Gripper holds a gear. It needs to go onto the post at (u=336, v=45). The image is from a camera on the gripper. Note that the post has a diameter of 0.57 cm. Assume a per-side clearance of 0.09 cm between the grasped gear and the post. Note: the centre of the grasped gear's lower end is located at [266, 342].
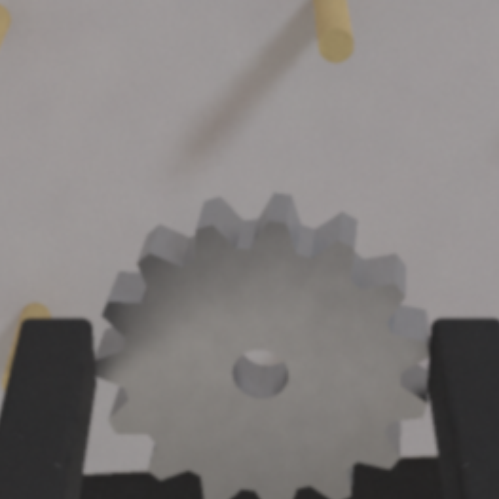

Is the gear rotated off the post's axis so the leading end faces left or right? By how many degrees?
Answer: Right, 5 degrees
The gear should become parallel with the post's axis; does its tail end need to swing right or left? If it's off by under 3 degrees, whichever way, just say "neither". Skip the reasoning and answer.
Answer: Right
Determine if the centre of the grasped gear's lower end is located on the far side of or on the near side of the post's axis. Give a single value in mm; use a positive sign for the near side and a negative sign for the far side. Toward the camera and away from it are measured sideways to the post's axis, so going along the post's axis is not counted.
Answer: -27
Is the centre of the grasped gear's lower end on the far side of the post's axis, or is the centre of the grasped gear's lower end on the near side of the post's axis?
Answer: Far side
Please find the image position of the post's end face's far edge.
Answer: [337, 63]
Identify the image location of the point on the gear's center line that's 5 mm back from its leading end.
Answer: [263, 359]
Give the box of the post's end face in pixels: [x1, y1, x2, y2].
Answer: [318, 28, 354, 63]
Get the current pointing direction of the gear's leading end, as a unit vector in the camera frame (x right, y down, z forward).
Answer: [0.09, -0.46, 0.88]
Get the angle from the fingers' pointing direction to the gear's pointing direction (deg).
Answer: 7 degrees
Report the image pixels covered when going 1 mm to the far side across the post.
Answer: 6.1
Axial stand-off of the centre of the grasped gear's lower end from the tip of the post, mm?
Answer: 46 mm
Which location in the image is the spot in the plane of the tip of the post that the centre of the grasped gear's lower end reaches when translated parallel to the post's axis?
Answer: [264, 209]
